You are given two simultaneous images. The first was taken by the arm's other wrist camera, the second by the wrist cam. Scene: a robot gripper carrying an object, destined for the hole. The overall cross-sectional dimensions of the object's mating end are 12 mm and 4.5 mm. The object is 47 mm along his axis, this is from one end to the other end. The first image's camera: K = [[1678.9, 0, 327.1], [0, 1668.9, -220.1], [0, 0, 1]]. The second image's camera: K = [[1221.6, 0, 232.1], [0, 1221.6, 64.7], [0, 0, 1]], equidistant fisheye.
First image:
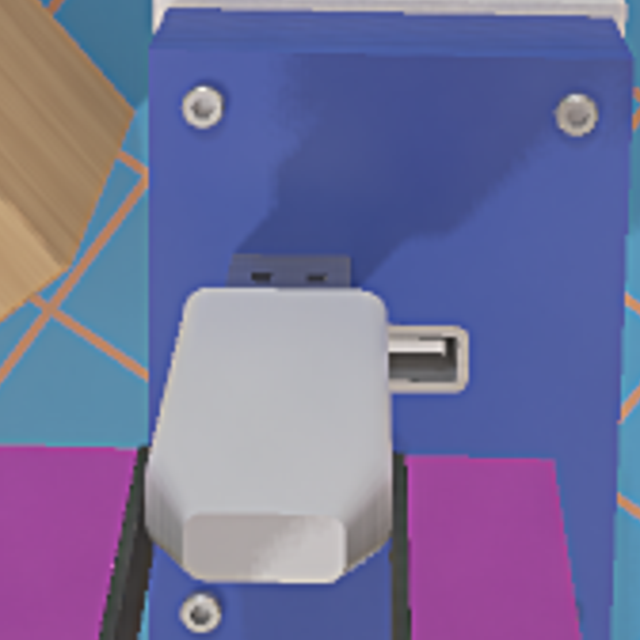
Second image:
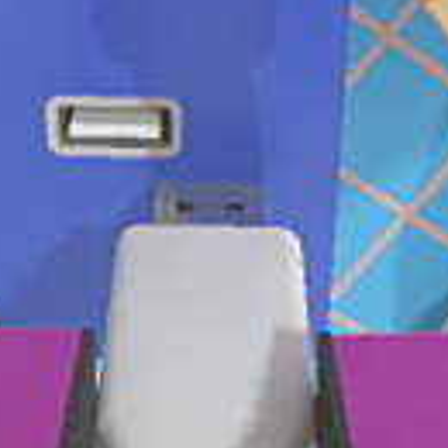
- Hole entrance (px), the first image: [395, 357]
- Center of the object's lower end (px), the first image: [291, 275]
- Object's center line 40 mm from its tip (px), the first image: [269, 493]
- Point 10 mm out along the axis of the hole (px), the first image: [396, 408]
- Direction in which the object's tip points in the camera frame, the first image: [0.02, -0.12, 0.99]
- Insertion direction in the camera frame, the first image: [0.03, -0.14, 0.99]
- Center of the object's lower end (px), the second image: [210, 197]
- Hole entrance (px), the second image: [114, 126]
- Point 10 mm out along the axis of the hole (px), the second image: [106, 171]
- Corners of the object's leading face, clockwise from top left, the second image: [156, 179], [265, 181], [263, 215], [156, 213]
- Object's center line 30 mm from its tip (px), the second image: [206, 368]
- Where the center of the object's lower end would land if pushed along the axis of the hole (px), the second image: [210, 196]
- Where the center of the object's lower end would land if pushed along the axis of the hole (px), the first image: [291, 274]
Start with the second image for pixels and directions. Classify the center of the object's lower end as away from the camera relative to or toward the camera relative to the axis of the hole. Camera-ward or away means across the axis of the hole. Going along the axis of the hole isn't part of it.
Away
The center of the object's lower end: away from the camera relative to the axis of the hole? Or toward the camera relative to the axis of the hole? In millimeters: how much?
Away, 7.6 mm
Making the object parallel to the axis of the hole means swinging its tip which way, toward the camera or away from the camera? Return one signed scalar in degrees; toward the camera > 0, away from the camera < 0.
-1
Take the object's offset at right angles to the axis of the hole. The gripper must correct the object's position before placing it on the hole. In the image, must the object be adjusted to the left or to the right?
To the left
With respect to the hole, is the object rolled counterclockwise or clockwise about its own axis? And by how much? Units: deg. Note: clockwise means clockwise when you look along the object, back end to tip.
0°
